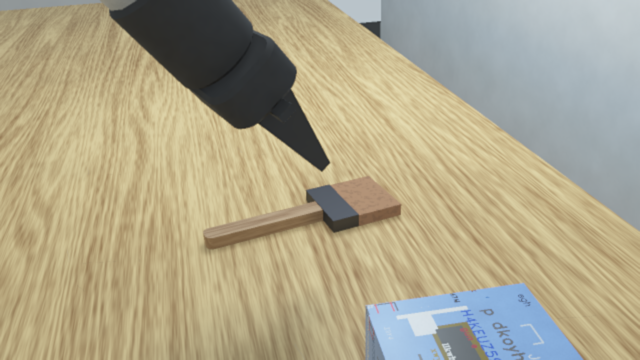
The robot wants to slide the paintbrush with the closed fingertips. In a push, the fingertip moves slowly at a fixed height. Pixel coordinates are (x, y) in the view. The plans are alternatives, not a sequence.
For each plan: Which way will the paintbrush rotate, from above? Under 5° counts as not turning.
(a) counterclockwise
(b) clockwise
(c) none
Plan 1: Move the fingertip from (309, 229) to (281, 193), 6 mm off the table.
b
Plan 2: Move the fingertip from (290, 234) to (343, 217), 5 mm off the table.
a
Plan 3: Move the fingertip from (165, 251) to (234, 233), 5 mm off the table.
c
